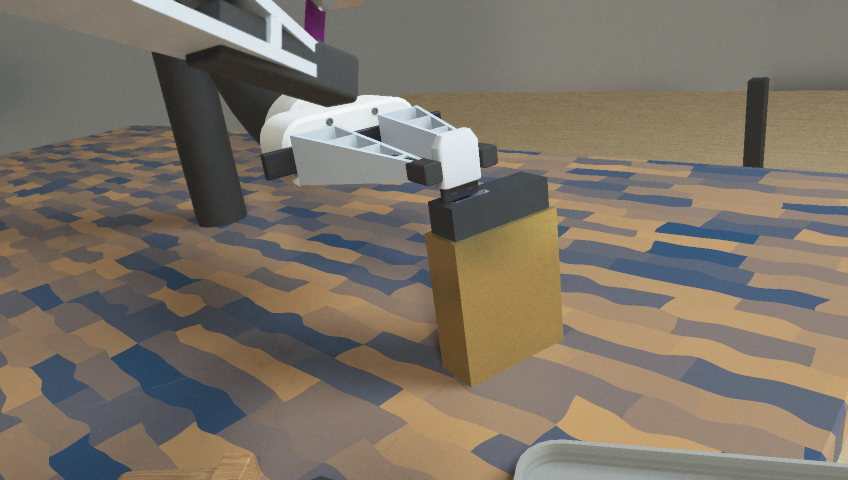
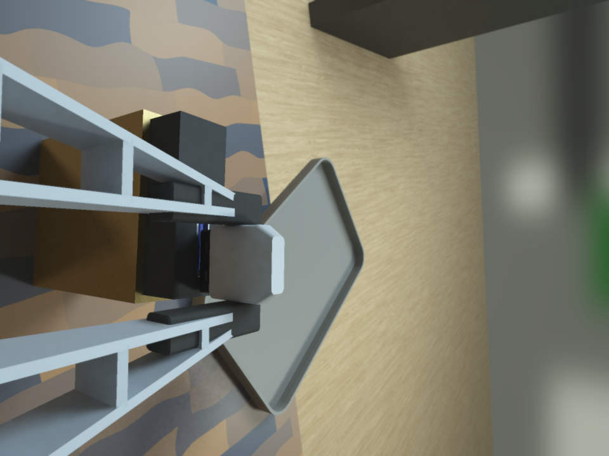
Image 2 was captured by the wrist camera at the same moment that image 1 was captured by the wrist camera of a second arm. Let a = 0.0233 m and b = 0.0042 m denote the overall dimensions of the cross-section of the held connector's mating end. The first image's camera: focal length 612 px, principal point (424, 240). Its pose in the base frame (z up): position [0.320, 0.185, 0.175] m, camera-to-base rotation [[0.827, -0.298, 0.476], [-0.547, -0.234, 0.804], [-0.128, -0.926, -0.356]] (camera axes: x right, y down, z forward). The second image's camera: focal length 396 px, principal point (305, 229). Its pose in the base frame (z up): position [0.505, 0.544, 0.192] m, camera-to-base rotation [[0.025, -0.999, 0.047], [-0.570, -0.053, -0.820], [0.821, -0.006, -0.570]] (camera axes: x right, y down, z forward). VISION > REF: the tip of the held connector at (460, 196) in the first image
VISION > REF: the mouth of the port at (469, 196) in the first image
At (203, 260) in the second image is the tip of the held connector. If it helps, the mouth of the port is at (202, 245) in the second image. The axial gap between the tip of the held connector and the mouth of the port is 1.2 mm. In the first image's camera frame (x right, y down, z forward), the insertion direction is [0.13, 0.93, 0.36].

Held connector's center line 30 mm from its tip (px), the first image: (454, 141)
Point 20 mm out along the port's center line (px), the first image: (465, 160)
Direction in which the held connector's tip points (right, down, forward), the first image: [0.13, 0.93, 0.36]
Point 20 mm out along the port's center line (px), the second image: (241, 246)
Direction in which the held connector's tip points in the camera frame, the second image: [-0.82, 0.01, 0.57]
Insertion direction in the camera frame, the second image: [-0.82, 0.01, 0.57]
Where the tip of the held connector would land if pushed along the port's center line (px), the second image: (201, 260)
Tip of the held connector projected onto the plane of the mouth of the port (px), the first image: (460, 199)

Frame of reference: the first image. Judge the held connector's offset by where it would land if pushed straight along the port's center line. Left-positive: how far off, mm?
4.8 mm

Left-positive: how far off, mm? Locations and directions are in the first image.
4.8 mm

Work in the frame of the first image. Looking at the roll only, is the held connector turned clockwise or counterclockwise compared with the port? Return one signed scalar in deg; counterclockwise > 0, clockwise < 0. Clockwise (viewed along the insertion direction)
1

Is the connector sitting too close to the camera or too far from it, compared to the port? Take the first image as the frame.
Too close

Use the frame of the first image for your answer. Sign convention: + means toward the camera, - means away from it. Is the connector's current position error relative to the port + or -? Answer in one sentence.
The error is +.
